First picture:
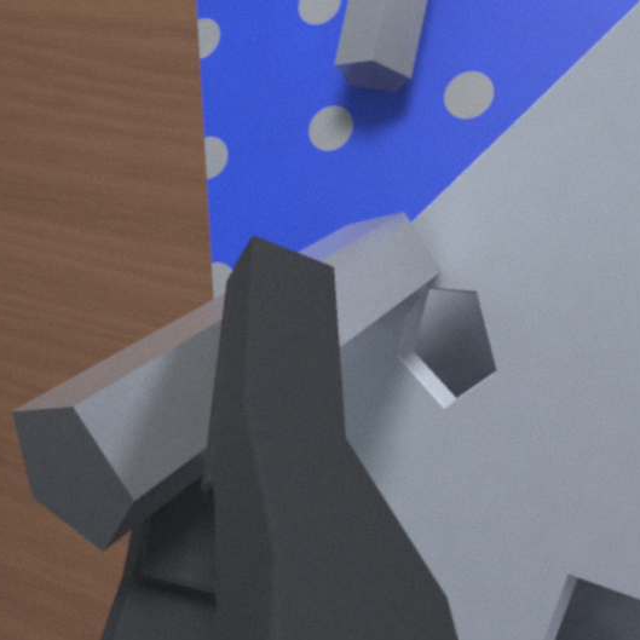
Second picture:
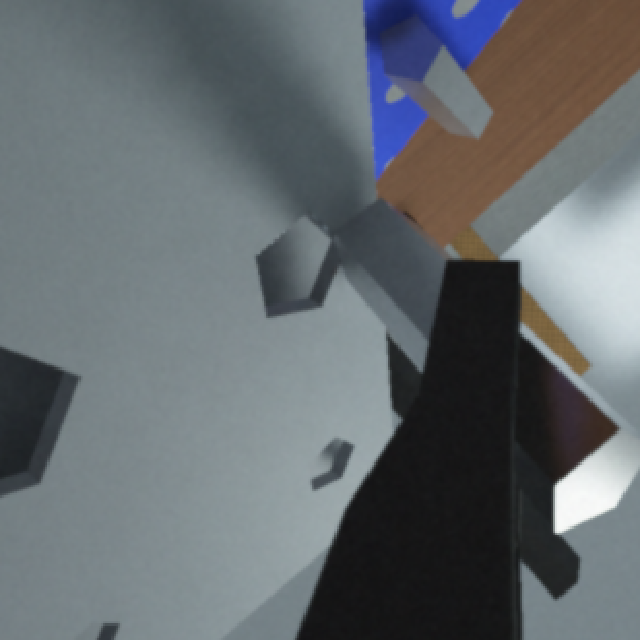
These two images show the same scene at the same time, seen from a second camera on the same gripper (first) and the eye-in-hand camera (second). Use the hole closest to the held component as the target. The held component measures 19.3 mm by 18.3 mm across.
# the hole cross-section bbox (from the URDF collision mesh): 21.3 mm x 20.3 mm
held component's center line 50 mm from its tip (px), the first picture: [206, 383]
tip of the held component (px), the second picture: [375, 241]
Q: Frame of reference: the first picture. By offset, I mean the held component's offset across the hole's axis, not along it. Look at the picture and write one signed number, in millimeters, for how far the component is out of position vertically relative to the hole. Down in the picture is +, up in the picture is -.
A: -15.4 mm
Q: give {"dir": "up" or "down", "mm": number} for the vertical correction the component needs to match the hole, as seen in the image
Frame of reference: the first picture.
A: {"dir": "down", "mm": 15.4}
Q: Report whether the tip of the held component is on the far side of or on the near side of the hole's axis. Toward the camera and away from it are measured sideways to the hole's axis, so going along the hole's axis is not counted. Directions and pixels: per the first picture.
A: far side
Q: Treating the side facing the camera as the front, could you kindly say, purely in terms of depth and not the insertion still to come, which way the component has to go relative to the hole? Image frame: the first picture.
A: Toward the front
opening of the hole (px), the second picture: [301, 268]
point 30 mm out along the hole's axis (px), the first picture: [314, 370]
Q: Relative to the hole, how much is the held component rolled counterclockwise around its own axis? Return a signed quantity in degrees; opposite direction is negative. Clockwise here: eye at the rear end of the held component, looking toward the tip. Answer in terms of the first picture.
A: 9
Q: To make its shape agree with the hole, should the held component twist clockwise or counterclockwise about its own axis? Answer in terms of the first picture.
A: clockwise
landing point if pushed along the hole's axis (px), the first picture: [400, 261]
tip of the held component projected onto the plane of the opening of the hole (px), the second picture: [365, 237]
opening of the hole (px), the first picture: [444, 343]
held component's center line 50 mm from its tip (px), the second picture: [508, 382]
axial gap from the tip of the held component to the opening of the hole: 2.9 mm
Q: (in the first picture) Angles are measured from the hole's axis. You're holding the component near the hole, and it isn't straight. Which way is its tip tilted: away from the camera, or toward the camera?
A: away
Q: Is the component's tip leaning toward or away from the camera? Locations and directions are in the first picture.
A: It's leaning away from the camera.
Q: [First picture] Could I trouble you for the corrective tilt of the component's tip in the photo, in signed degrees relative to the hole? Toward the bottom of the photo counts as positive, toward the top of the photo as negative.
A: +16°
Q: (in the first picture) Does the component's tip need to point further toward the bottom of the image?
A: Yes
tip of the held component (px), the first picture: [389, 262]
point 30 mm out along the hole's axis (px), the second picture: [415, 328]
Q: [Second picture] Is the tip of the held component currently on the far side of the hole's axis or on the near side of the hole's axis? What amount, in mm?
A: far side, 12.4 mm
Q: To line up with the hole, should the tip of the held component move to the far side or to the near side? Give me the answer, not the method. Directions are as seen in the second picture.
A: near side
